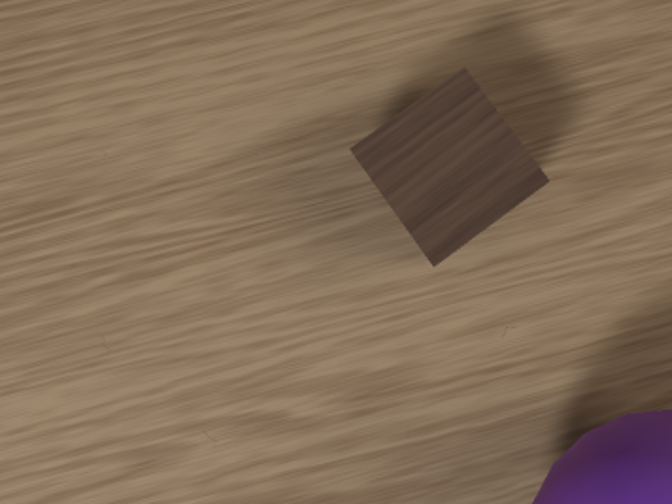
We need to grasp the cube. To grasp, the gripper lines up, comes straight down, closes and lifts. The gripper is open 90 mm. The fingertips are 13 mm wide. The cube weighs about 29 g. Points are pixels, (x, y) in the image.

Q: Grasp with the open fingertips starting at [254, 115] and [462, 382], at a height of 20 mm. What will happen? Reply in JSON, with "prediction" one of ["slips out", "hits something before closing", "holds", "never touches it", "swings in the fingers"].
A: {"prediction": "never touches it"}
